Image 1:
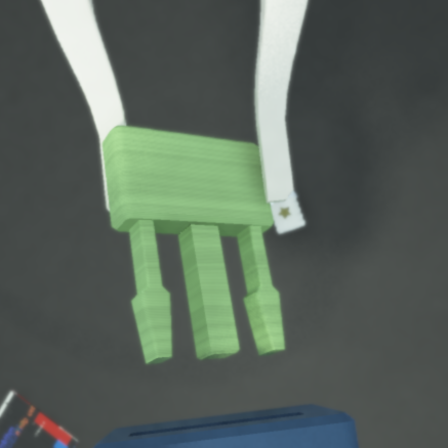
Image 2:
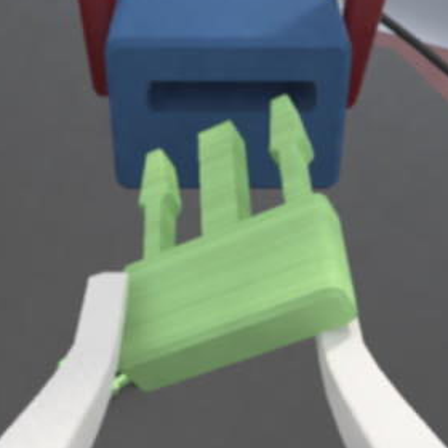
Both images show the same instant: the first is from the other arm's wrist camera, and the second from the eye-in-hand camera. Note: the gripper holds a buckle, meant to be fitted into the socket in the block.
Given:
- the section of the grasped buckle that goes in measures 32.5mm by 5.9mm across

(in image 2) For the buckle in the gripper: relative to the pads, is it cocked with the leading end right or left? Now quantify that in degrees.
left, 2 degrees
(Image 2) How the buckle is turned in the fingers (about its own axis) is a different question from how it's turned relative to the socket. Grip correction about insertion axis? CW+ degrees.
+27°
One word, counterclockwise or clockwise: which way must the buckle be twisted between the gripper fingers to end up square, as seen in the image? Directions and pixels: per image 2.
clockwise
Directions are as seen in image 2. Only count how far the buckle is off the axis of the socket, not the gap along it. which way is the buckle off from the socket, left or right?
left
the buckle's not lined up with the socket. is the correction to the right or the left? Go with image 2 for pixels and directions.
to the right
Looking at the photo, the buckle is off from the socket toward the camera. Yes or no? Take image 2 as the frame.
No
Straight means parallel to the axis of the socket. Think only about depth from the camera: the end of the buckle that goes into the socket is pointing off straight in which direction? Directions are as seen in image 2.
Toward the camera
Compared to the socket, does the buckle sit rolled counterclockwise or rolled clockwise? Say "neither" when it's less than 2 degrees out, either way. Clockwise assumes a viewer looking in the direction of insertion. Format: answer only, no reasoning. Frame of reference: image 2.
counterclockwise
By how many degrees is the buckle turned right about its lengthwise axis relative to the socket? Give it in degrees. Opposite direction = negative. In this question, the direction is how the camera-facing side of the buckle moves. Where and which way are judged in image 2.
-27
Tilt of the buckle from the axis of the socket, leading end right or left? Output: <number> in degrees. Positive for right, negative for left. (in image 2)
-2
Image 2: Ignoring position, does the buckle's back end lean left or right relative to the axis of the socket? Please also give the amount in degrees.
right, 2 degrees
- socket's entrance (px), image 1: (216, 423)
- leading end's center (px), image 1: (218, 356)
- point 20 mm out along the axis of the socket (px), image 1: (204, 320)
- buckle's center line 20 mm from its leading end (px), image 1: (203, 261)
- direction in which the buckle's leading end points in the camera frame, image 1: [0.16, 0.94, -0.31]
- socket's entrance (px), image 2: (231, 96)
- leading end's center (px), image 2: (221, 136)
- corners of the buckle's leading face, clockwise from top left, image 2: (145, 154), (286, 94), (299, 117), (161, 175)
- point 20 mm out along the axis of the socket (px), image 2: (232, 150)
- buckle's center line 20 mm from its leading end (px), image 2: (226, 211)
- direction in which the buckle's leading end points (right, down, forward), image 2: [-0.04, -0.69, 0.72]
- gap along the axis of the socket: 12.8 mm
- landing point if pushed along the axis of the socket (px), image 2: (221, 102)
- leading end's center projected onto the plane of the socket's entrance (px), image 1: (226, 422)
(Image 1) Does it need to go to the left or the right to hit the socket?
left
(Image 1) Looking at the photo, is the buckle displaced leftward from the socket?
No
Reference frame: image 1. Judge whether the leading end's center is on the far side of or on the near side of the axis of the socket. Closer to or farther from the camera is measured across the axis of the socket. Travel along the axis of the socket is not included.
far side
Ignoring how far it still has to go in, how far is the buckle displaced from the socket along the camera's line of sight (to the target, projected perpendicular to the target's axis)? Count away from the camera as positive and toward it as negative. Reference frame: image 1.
+1.4 mm
